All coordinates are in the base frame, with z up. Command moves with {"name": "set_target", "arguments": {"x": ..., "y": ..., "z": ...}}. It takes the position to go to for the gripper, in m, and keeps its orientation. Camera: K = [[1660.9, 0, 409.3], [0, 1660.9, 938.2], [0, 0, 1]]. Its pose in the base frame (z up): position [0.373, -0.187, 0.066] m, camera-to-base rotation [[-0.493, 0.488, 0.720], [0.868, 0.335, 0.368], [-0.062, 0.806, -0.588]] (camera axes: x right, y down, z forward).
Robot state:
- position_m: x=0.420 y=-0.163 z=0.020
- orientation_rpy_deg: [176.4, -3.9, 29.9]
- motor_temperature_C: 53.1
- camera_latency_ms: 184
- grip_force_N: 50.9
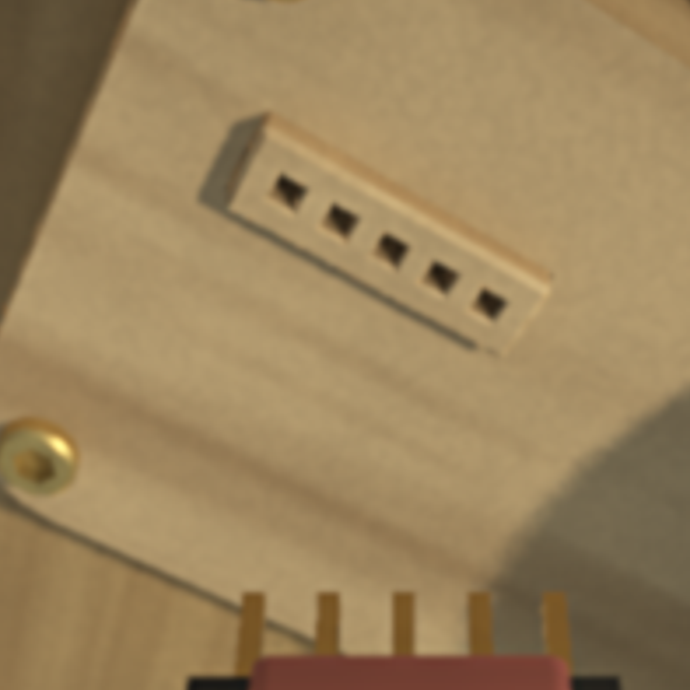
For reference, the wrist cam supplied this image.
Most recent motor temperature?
53.1 C
